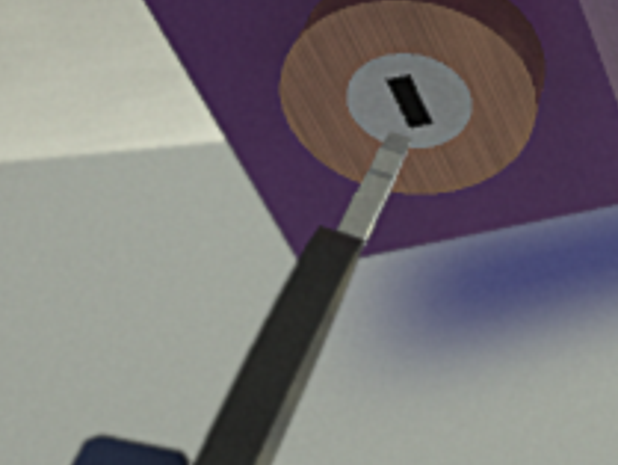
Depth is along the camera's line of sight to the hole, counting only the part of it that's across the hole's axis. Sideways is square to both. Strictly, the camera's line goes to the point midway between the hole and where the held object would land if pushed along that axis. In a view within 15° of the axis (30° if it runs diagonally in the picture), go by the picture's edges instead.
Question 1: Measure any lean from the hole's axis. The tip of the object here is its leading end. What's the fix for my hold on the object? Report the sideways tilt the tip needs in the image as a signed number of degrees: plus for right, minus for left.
-4°
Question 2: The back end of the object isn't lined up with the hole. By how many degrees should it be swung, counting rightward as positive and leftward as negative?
+4°
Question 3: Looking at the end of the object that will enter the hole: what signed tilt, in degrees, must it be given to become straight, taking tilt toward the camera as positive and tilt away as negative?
5°
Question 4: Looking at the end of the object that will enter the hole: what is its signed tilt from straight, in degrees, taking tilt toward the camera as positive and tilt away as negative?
-5°
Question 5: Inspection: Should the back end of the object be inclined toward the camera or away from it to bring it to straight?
The back end should be inclined 5° away from the camera.
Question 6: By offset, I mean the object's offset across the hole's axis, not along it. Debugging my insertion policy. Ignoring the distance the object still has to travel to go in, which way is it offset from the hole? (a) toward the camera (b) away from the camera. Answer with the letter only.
a
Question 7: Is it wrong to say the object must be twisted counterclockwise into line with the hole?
No
